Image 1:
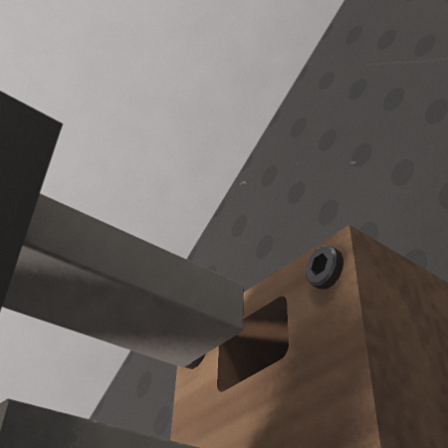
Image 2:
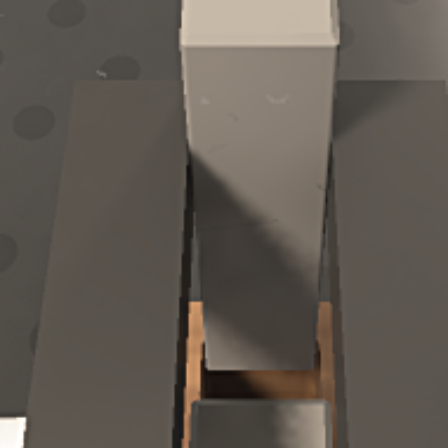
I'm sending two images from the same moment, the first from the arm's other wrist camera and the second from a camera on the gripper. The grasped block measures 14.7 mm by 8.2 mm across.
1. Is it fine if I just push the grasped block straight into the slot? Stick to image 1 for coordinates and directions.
Yes. It's lined up and straight, so slide it straight in.
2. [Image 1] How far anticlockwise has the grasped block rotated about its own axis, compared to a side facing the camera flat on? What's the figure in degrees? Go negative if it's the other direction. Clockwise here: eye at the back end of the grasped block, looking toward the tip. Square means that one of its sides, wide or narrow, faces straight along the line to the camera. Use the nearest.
34.5
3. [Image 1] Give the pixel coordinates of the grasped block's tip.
[215, 327]
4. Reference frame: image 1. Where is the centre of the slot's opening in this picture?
[251, 343]
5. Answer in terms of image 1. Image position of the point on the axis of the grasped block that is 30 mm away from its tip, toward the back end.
[42, 259]
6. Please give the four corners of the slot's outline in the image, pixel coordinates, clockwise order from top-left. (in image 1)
[219, 333], [286, 292], [289, 354], [216, 395]
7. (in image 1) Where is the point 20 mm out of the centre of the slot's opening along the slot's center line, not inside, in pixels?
[151, 304]
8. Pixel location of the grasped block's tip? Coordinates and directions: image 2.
[260, 343]
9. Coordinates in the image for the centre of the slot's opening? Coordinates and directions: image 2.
[260, 370]
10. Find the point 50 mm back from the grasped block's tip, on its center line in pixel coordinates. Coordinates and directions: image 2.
[260, 133]
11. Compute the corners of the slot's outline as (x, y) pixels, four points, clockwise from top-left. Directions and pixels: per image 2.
[201, 335], [319, 334], [322, 408], [199, 408]
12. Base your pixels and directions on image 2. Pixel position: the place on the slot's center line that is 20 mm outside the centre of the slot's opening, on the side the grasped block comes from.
[260, 304]
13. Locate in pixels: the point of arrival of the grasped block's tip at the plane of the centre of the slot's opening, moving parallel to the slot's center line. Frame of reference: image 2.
[260, 367]
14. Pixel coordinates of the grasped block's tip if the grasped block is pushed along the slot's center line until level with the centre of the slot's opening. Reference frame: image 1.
[251, 341]
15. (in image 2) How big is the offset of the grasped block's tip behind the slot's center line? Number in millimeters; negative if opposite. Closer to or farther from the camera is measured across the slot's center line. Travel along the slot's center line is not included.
0
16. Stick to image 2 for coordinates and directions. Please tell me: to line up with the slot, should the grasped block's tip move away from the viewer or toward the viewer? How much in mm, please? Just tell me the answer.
0 mm
